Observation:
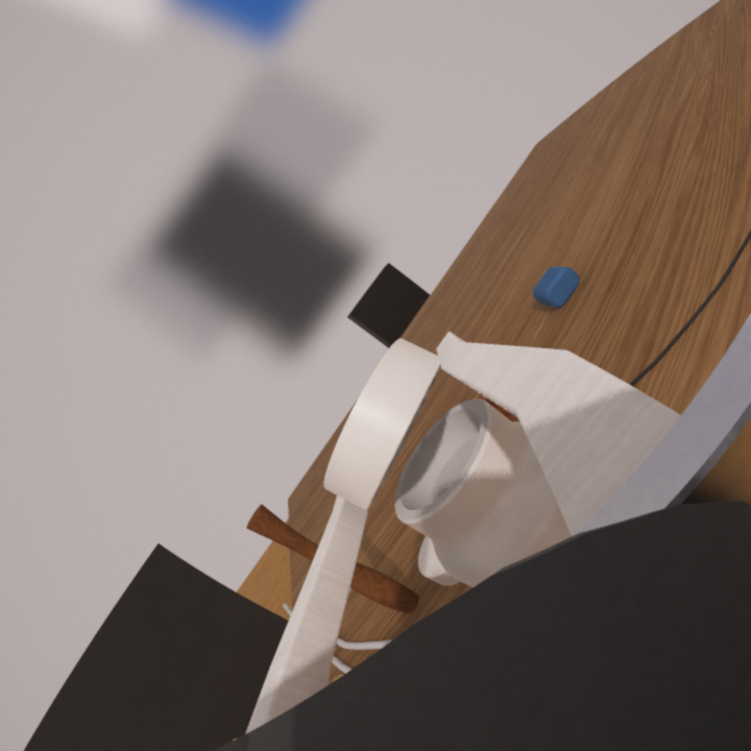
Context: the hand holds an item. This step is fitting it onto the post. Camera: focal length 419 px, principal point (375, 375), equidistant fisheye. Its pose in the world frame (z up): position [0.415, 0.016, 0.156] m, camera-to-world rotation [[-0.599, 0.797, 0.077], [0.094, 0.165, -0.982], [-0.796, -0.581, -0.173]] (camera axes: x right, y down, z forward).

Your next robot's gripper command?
Swing the item's back end 8.4° toward the top of the picture and 19.5° nearer to the camera, pivoting on its leading end. Then push it straight on.
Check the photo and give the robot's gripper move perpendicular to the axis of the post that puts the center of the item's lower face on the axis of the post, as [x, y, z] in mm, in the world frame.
[0.0, 0.1, 0.0]
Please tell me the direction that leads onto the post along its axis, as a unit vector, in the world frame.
[0.00, 0.00, -1.00]
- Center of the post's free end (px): (438, 457)
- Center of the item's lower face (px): (406, 435)
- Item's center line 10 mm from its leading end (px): (378, 421)
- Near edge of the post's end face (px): (465, 476)
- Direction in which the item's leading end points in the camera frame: [0.89, 0.44, -0.15]
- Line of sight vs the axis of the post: 66.5°
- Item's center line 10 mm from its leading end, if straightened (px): (381, 417)
